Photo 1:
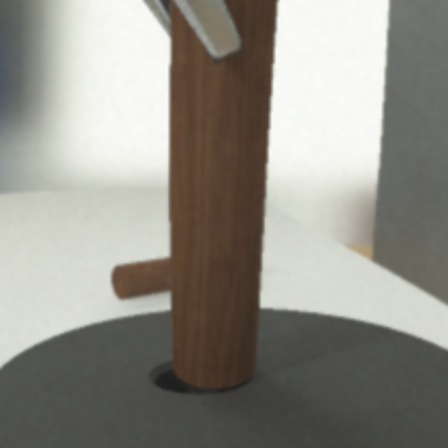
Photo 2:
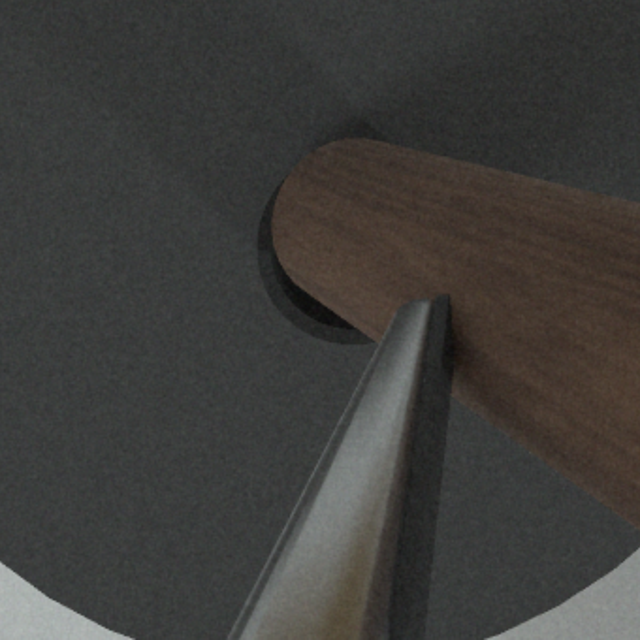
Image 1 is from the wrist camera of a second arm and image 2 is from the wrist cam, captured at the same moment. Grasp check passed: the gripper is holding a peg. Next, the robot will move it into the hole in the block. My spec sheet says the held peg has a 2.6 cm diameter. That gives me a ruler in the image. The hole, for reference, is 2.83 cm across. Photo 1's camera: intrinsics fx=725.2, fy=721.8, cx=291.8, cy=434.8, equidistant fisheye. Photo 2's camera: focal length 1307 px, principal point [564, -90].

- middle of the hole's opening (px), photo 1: [200, 374]
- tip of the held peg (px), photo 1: [214, 363]
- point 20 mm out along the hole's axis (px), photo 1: [200, 312]
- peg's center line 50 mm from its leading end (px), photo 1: [217, 213]
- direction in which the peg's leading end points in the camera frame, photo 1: [-0.07, 0.76, 0.65]
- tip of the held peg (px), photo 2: [352, 219]
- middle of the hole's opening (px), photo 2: [358, 243]
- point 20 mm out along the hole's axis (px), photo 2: [360, 267]
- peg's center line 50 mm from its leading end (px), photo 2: [462, 269]
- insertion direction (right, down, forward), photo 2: [-0.17, 0.07, 0.98]
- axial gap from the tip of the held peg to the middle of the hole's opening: 3.5 mm
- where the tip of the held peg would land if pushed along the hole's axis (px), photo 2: [352, 216]
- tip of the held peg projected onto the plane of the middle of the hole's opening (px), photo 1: [214, 373]
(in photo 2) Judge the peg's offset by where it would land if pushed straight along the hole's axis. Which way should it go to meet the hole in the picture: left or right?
Right
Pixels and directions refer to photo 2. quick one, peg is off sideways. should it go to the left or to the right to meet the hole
to the right
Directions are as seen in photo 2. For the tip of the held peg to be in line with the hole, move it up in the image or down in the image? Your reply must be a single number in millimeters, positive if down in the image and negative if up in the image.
4.4
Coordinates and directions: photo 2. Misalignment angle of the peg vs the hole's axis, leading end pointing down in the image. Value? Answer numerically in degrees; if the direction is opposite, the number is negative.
1
